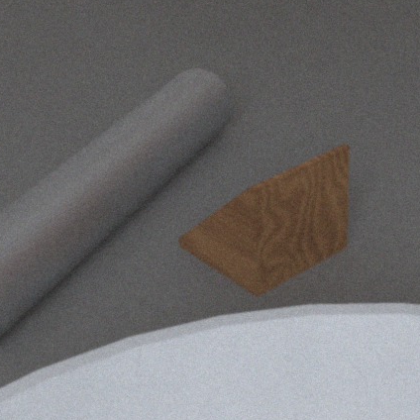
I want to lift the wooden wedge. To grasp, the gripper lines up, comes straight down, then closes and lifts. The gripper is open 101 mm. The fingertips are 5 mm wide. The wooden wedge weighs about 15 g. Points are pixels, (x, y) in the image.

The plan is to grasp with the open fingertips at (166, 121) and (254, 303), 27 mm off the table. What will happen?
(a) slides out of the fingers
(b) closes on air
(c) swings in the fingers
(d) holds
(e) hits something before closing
b
